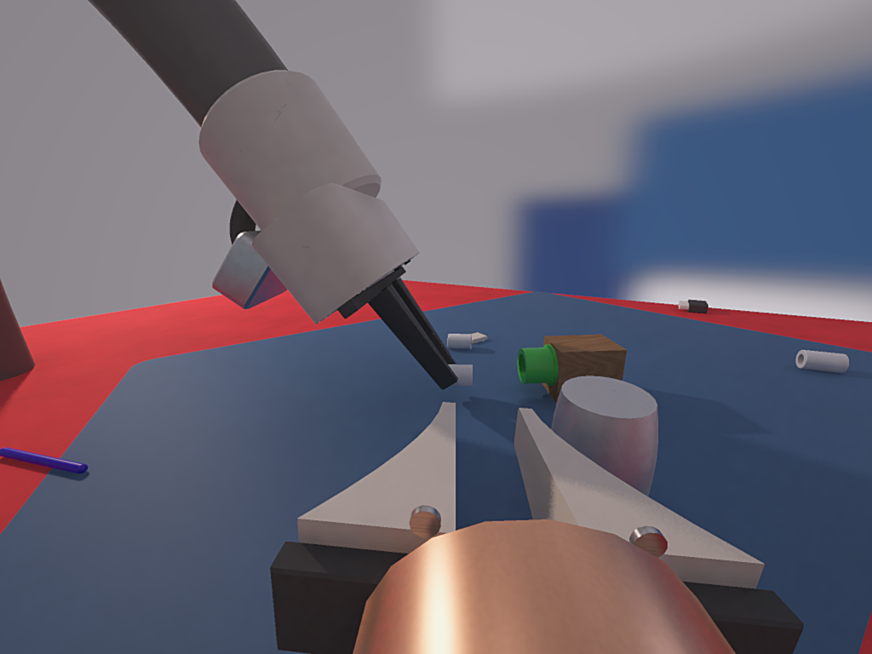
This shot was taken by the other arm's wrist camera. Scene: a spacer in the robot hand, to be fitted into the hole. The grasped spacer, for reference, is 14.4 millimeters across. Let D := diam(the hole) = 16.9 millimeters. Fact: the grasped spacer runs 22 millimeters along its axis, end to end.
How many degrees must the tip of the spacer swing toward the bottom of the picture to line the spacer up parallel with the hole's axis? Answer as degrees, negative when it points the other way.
-3

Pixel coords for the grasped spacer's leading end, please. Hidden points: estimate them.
[472, 375]

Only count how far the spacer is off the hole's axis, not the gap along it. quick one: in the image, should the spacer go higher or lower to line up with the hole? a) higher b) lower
a

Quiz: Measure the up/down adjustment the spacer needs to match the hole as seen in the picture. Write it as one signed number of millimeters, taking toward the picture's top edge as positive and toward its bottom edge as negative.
+5.4 mm

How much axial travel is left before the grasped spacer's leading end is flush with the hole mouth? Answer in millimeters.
34.7 mm

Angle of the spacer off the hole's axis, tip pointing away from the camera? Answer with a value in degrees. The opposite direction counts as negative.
-4

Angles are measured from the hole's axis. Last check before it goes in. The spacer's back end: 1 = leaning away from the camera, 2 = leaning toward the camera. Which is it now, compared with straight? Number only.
1

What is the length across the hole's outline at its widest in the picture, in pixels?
25 px

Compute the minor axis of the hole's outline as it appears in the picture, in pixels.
6 px

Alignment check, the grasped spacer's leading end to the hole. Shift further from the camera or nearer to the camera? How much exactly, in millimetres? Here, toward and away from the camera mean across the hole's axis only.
Hard to tell from this view: probably between 7.0 mm nearer and 4.0 mm further. I'd look again from closer, or from another side.

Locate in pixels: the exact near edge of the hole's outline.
[525, 365]

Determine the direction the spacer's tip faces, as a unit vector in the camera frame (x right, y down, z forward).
[1.00, 0.00, -0.08]

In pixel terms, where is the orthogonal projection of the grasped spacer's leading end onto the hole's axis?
[471, 367]

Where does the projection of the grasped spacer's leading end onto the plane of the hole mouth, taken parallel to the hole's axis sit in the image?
[523, 373]

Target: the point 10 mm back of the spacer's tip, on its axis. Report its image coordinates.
[457, 375]
